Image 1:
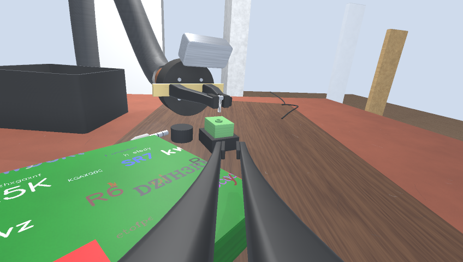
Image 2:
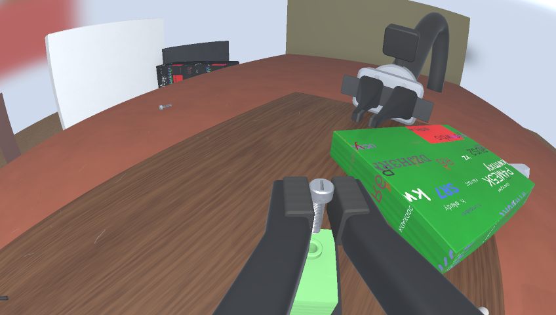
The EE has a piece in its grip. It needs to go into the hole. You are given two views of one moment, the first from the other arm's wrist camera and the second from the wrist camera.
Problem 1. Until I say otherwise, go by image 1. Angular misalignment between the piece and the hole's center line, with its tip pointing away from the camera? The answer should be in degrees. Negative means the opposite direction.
0
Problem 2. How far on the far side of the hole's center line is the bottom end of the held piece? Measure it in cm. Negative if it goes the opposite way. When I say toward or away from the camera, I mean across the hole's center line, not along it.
0.02
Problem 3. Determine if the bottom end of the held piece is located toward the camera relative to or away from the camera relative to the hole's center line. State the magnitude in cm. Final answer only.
Away, 0.02 cm
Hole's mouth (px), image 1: (218, 119)
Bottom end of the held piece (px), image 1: (219, 112)
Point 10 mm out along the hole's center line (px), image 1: (219, 111)
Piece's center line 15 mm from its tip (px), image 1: (220, 99)
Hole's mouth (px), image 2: (311, 246)
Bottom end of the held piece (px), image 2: (314, 229)
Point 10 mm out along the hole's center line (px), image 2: (314, 228)
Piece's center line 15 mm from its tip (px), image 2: (320, 196)
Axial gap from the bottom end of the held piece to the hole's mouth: 0.96 cm
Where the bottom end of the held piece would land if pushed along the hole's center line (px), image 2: (311, 246)
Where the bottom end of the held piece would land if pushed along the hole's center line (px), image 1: (218, 119)
